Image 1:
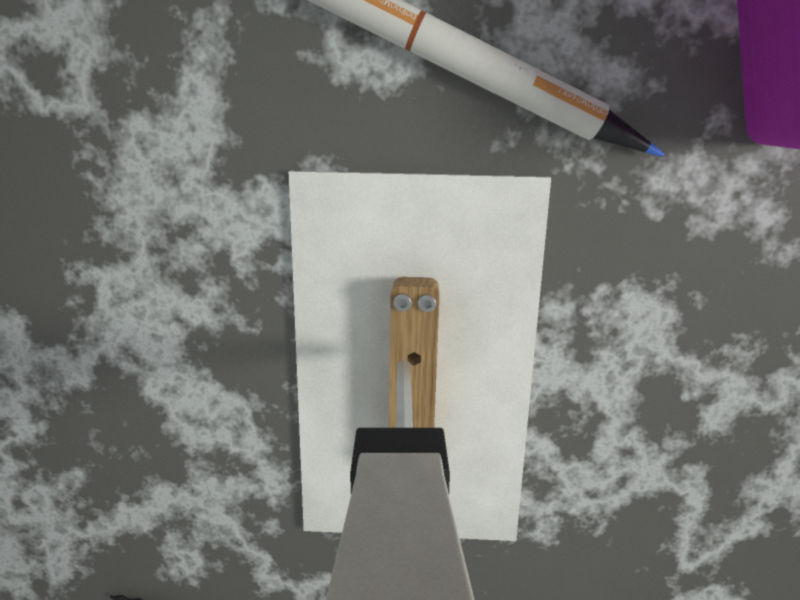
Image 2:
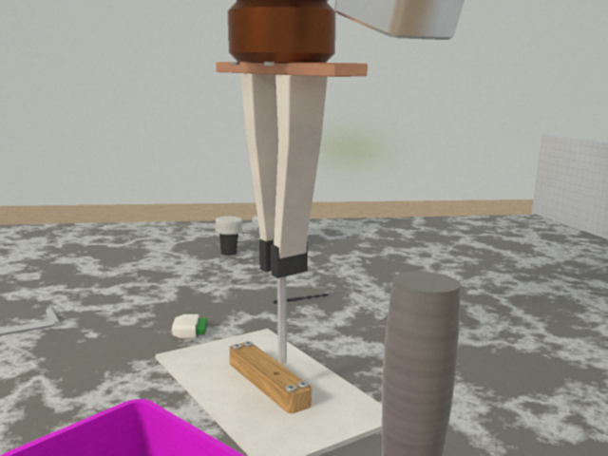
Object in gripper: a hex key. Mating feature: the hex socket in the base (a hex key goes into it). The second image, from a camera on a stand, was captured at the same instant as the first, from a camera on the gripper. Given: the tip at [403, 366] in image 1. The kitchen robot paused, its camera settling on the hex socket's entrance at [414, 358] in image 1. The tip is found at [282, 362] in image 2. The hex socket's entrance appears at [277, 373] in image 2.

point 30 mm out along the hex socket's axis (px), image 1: [411, 399]
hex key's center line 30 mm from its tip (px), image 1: [404, 407]
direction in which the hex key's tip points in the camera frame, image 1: [0.00, -0.30, 0.95]
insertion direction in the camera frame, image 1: [0.05, -0.32, 0.95]
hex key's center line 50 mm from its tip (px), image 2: [281, 284]
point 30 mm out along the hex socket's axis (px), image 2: [278, 327]
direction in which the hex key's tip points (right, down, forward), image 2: [-0.01, 0.96, 0.28]
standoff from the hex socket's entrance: 6.6 mm
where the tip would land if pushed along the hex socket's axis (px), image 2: [282, 372]
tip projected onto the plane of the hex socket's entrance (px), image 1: [404, 358]
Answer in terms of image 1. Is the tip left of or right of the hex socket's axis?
left
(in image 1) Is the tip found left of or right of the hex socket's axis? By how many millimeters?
left, 3.4 mm
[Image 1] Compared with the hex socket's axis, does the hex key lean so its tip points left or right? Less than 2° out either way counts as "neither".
left
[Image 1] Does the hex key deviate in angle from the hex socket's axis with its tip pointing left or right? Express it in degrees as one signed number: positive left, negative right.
2.7
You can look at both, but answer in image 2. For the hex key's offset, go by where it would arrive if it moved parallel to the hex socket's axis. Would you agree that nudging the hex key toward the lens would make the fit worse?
No
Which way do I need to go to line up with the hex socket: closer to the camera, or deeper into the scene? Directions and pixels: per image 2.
Closer to the camera.
